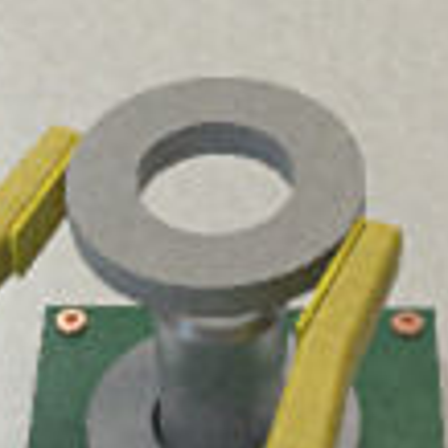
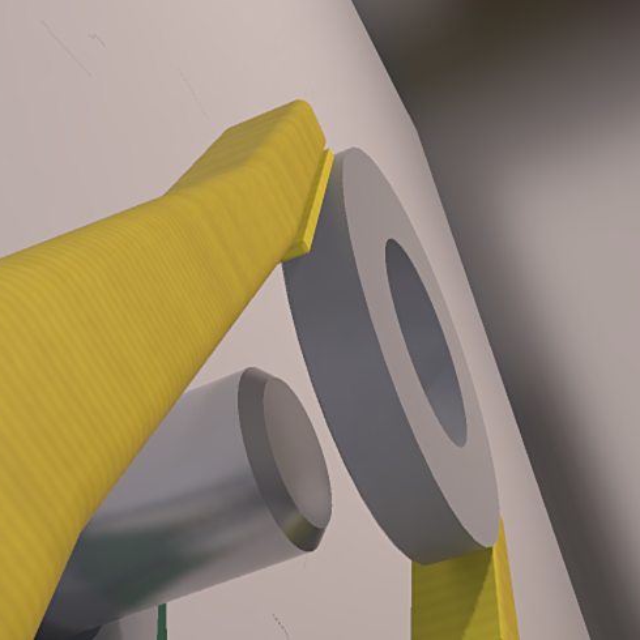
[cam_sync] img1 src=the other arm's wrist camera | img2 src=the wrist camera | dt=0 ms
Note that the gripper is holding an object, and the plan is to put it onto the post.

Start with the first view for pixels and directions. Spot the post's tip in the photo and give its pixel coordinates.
(219, 288)

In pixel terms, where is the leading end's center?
(216, 208)

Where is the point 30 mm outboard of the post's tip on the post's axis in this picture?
(216, 148)

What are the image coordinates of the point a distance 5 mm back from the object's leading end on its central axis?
(215, 186)

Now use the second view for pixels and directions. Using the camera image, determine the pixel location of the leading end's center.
(369, 361)

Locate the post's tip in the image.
(299, 451)

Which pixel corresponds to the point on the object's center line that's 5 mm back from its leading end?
(409, 348)

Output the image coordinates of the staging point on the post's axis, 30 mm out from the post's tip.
(551, 358)

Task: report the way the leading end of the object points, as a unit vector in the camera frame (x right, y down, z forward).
[-0.92, 0.33, 0.20]

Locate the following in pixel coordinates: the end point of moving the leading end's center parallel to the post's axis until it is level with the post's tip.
(290, 391)

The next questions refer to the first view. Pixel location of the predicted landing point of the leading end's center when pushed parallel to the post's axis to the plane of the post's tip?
(218, 254)

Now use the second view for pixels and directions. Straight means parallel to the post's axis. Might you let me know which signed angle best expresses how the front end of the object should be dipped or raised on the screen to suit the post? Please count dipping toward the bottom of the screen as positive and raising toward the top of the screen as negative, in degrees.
+2°

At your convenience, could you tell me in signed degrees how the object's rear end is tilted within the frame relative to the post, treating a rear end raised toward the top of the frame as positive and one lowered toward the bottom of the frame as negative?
-2°

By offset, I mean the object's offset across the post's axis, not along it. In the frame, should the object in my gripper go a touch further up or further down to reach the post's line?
down

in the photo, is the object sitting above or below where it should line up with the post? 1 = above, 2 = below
1

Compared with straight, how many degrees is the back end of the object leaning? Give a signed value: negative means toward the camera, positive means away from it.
-2°

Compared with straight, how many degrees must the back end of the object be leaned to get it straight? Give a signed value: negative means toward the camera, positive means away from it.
+2°

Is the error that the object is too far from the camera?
Yes

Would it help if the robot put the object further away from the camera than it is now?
No
